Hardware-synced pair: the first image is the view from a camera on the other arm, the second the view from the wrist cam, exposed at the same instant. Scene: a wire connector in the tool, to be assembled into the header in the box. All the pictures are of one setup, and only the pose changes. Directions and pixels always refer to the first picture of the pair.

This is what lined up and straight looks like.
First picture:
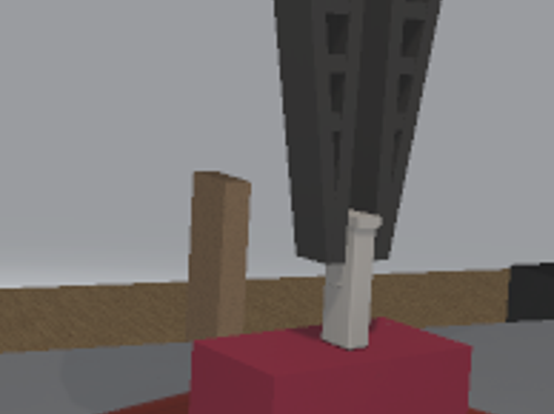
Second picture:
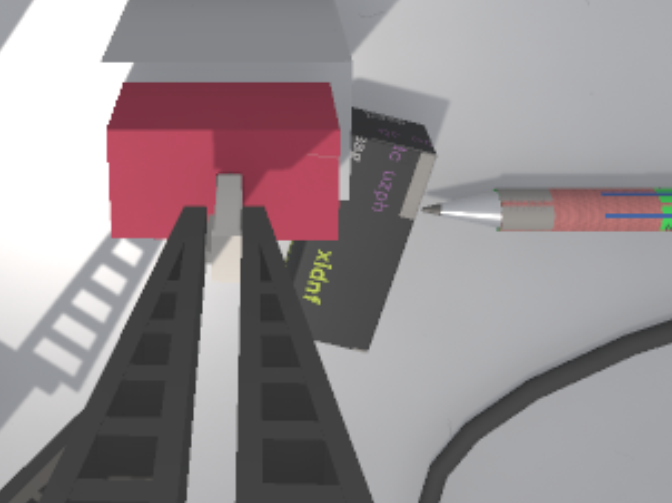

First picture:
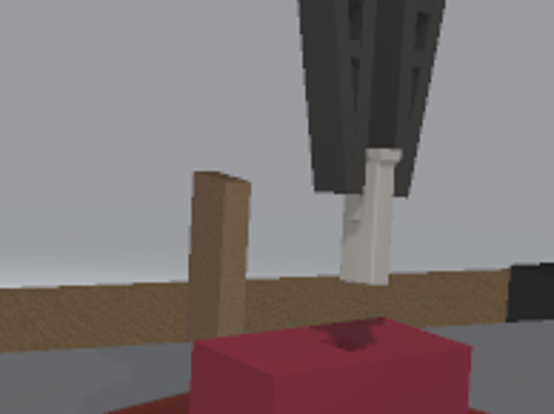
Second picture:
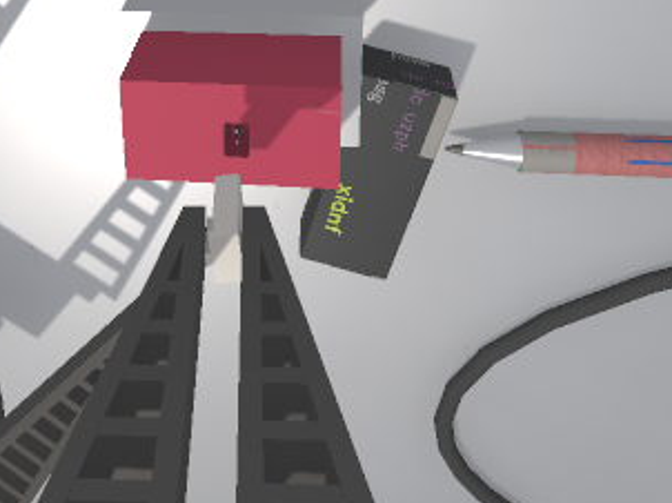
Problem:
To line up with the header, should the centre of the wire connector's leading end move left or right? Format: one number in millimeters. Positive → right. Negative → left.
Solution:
-3
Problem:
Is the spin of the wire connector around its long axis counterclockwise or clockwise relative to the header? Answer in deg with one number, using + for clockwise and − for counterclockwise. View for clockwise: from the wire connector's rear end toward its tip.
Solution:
-6
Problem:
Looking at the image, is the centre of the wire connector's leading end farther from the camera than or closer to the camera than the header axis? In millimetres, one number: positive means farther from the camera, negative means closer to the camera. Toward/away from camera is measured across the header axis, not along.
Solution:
-3

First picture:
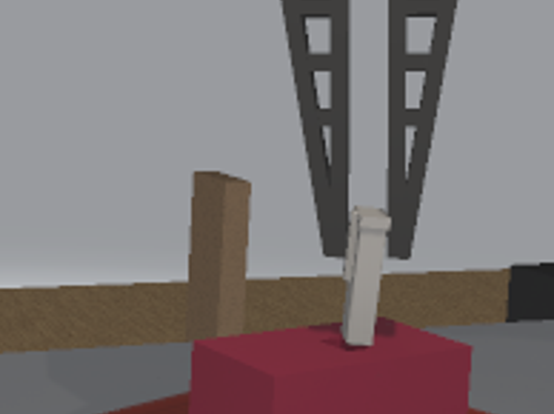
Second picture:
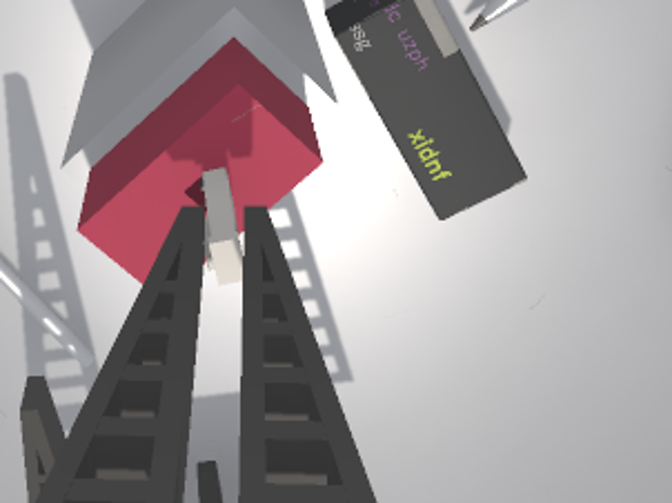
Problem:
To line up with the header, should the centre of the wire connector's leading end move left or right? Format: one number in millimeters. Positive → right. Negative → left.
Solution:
-2
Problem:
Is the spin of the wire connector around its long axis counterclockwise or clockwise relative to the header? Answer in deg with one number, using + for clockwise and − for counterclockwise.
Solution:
34
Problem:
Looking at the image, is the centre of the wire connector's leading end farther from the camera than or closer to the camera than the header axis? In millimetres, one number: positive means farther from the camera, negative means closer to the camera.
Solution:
3

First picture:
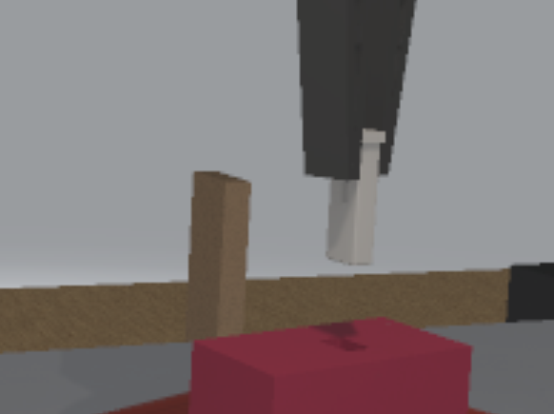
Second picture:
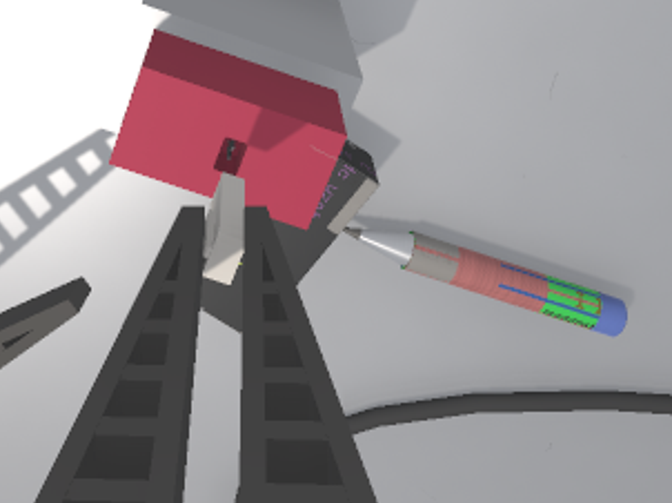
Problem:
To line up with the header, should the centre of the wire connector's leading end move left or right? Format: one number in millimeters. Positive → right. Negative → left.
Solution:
0
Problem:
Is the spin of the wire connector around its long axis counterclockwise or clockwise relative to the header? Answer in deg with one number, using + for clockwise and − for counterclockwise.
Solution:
0
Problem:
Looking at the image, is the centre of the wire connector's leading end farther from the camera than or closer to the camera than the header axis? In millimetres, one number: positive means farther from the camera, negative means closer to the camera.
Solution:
0

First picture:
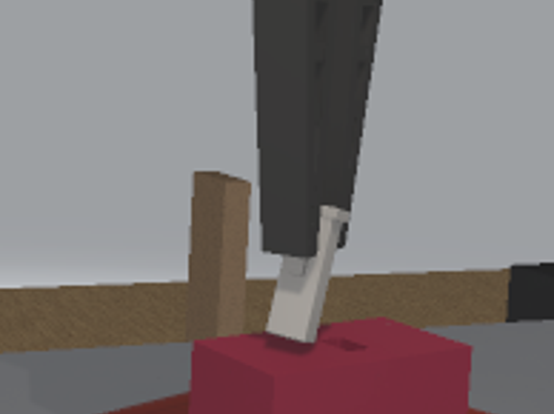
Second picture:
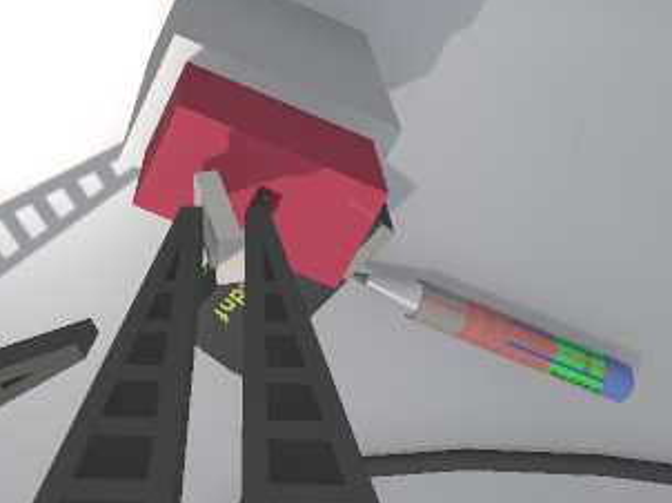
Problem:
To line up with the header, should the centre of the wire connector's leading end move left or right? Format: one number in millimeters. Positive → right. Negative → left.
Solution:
10
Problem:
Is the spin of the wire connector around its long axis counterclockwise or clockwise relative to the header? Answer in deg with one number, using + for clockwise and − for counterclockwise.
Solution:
-25
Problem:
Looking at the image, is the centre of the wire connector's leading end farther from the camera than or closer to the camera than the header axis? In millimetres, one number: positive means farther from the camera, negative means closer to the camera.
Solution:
-8
